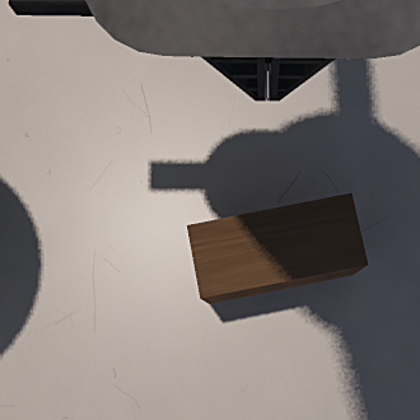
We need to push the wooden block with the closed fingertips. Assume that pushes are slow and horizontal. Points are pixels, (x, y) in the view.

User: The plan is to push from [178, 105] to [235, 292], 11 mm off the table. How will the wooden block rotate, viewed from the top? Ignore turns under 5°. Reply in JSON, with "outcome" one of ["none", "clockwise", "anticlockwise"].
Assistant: {"outcome": "anticlockwise"}
